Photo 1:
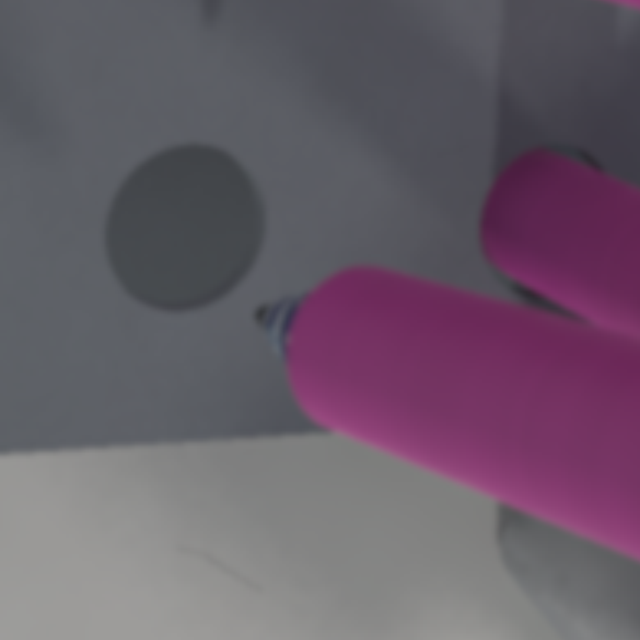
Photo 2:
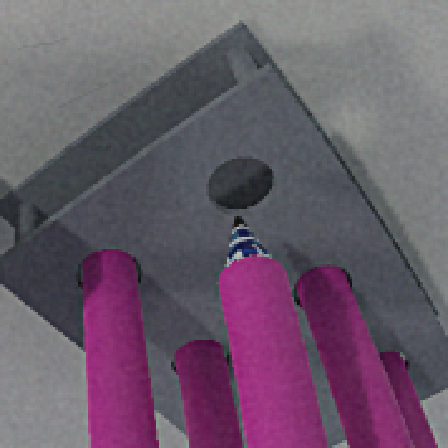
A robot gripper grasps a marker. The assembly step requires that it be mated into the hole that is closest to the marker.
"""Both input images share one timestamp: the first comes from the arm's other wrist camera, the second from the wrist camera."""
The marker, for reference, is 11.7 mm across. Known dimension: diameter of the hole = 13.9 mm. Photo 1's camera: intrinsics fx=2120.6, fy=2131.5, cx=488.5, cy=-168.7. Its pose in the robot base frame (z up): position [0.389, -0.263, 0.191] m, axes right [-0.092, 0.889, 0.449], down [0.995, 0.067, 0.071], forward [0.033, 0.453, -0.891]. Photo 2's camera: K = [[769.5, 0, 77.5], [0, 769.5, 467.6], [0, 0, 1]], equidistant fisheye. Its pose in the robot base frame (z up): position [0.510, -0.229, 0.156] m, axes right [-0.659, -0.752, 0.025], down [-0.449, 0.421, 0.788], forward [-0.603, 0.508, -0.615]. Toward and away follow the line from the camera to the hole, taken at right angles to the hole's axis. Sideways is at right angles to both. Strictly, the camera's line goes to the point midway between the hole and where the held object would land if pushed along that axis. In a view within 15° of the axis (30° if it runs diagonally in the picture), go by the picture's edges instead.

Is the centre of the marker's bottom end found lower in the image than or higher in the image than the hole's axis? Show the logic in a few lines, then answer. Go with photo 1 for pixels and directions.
Leading end at (261, 314), hole at (187, 227)
Gap along the axis ≈ 13.5 mm
Pushed straight in, it lands at (203, 269)
Its miss has a component of 43.8 px toward the bottom of the picture
Scale that way ≈ 11.99 px/mm
Offset = 43.8 / 11.99 = 3.7 mm
Answer: Lower
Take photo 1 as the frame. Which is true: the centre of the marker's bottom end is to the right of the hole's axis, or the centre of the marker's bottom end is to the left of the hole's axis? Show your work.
Leading end at (261, 314), hole at (187, 227)
Gap along the axis ≈ 13.5 mm
Pushed straight in, it lands at (203, 269)
Its miss has a component of 16.1 px to the right
Scale that way ≈ 11.71 px/mm
Offset = 16.1 / 11.71 = 1.4 mm
Answer: Right
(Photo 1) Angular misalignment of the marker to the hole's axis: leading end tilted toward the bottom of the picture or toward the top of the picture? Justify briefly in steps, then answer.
Leading end at (261, 314)
30 mm back along its center line: (469, 386)
If it were straight, that would be at (426, 442)
The difference has a component of 46.7 px toward the top of the picture
At about 15.18 px/mm, that's 46.7 / 15.18 = 3.1 mm
Its tail end leans asin(3.1 / 30) = 6° that way, so its leading end points toward the bottom of the picture
Answer: Down
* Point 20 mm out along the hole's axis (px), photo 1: (274, 292)
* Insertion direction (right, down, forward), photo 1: [-0.45, -0.07, 0.89]
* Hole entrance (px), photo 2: (242, 187)
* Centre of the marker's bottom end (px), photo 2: (237, 218)
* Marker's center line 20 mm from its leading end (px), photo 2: (256, 299)
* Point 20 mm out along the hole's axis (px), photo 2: (263, 246)
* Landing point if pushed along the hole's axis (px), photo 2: (224, 180)
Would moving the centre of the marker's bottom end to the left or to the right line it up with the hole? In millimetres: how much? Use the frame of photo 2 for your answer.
2.7 mm right
